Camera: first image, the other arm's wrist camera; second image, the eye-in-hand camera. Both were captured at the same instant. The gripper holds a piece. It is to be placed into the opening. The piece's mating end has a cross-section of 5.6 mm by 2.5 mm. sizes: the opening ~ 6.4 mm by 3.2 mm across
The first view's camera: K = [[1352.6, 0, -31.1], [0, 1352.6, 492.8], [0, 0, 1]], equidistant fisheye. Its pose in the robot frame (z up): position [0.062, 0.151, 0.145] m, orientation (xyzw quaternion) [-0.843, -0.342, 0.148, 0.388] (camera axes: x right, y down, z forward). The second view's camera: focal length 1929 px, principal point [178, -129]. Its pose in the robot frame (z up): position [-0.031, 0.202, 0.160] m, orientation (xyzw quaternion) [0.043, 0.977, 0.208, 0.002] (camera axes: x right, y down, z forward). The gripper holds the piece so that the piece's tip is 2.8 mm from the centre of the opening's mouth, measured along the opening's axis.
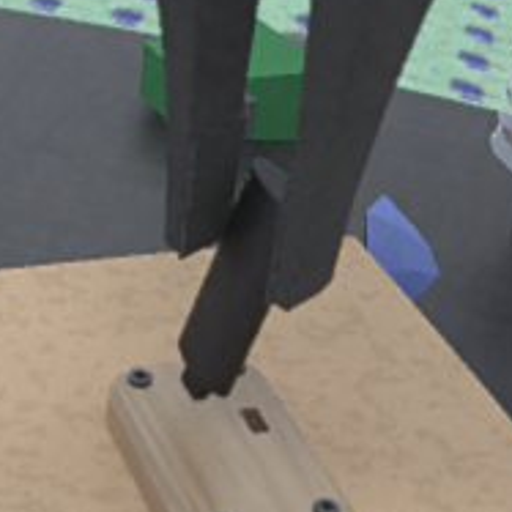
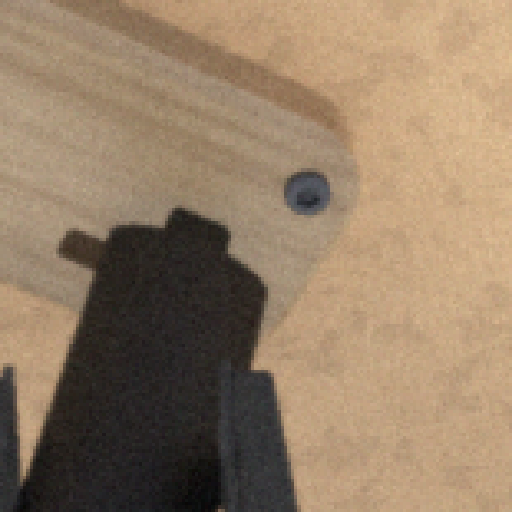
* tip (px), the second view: [199, 224]
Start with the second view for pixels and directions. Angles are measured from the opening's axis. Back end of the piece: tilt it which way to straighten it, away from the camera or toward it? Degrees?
Toward the camera, 6°
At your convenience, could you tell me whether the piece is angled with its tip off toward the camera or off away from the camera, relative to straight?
Toward
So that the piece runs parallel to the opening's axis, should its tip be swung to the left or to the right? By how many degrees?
left, 12°
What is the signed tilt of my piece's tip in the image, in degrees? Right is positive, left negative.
12°
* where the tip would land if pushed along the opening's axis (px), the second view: [198, 206]
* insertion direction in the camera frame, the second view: [-0.01, -0.41, 0.91]
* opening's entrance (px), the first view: [254, 420]
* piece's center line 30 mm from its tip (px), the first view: [261, 237]
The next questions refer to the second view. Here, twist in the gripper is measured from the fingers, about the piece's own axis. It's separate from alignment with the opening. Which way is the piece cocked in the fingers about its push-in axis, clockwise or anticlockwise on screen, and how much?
clockwise, 21°
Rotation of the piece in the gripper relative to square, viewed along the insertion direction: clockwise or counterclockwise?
Clockwise
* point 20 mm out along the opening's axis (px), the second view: [87, 404]
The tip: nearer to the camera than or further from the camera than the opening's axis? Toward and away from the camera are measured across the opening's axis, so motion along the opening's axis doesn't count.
nearer
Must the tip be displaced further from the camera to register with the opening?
yes
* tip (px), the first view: [192, 390]
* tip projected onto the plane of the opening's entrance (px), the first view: [190, 405]
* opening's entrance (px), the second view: [94, 254]
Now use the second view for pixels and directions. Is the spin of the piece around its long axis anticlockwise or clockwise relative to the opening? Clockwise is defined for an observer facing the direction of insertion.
anticlockwise
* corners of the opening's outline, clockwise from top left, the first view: [237, 409], [256, 406], [272, 431], [252, 434]
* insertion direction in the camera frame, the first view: [-0.01, 0.76, 0.66]
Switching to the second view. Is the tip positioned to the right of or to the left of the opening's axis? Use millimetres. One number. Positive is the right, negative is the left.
9.0
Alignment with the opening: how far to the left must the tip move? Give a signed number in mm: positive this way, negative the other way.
9.0
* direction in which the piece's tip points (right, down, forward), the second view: [0.19, -0.49, 0.85]
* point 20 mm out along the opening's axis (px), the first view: [273, 312]
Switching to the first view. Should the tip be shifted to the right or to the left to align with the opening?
right
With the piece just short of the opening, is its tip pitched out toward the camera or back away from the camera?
Back away from the camera
